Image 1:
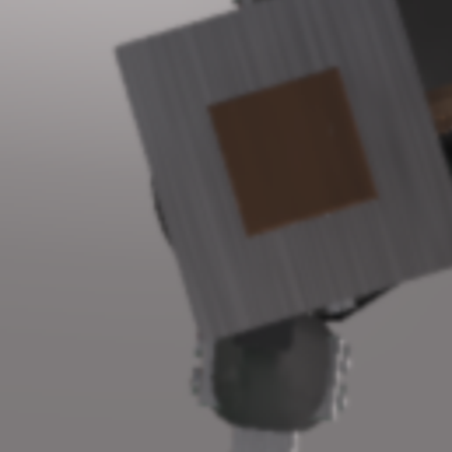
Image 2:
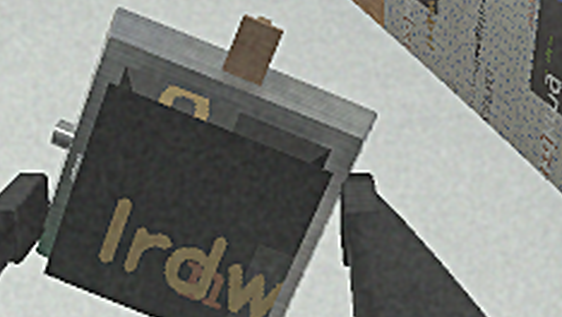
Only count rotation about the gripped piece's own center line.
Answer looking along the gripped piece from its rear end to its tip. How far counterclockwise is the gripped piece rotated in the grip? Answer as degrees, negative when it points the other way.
-23.0
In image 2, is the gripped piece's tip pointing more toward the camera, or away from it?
away
